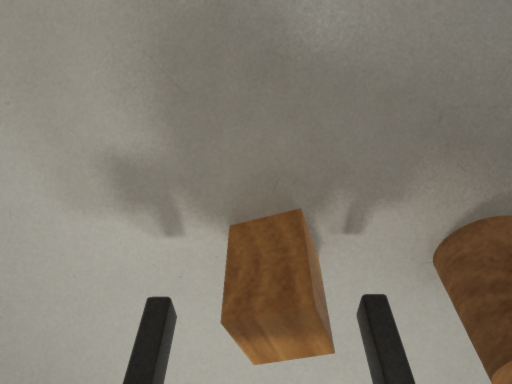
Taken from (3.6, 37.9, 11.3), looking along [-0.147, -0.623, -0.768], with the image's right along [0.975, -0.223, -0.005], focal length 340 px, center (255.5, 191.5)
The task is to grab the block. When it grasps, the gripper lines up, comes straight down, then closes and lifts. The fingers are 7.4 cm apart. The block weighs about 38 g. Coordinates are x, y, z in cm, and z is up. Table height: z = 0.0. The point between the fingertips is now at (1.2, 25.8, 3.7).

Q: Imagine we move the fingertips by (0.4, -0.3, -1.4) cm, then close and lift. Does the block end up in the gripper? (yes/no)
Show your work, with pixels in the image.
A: Open fingertips: (192, 281) and (361, 279)
Their height above the table: 2.4 cm
Way in: clear.
The fingers overlap it by 2.6 cm from their tips.
Width at the pads: 4.0 cm
Once gripped, the pads press on it about 10° from head-on.
Weight: about 38 g
Center of mass: (278, 284), 0.2 cm horizontally from the middle of where it's gripped
The pads can hold that.
Answer: yes

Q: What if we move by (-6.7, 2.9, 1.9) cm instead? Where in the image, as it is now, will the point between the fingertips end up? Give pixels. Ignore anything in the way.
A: (53, 332)

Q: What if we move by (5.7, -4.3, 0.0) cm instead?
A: (407, 341)

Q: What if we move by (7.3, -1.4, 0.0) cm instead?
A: (452, 303)
